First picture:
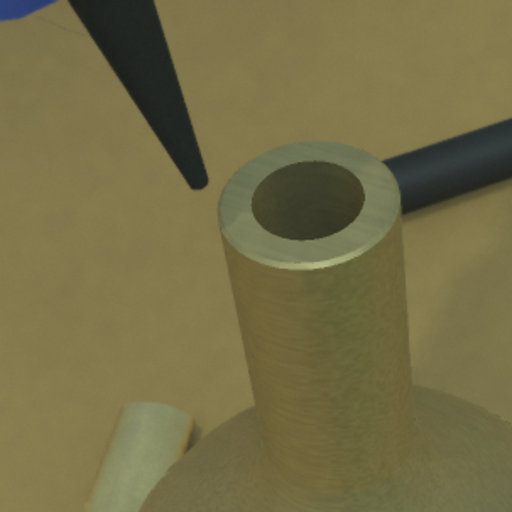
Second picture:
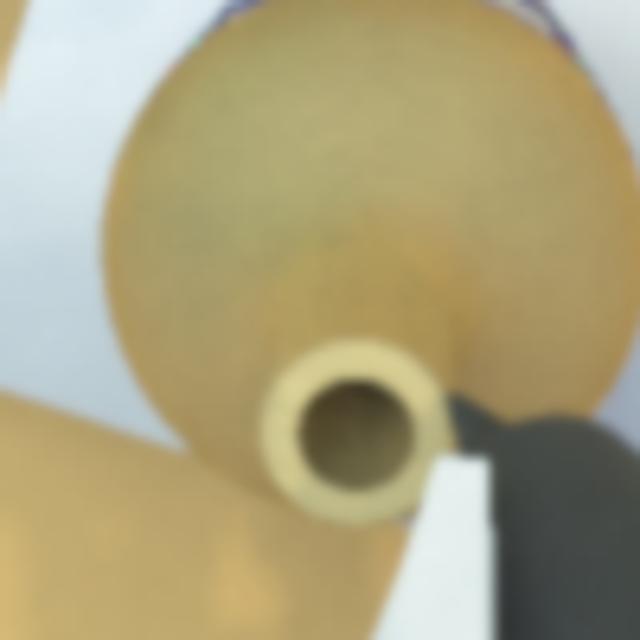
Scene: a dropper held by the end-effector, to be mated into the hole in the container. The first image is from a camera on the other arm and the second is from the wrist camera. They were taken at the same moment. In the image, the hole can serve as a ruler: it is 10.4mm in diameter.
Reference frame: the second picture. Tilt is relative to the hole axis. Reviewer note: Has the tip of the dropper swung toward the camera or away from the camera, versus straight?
The tip has swung 3° away from the camera.
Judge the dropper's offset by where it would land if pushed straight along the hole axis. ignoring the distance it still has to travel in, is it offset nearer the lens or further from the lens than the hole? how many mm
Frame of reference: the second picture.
nearer the lens, 5 mm
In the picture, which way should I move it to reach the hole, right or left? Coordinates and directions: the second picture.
left
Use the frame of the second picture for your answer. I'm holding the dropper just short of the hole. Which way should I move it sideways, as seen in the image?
Left.
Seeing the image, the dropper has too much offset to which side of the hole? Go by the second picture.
The right
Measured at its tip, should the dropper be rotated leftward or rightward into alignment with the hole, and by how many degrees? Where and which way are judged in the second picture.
Rightward, 10°
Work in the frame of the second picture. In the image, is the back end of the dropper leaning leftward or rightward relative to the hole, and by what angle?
Rightward, 10°
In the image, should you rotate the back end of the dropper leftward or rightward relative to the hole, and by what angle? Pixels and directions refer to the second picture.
Leftward, 10°
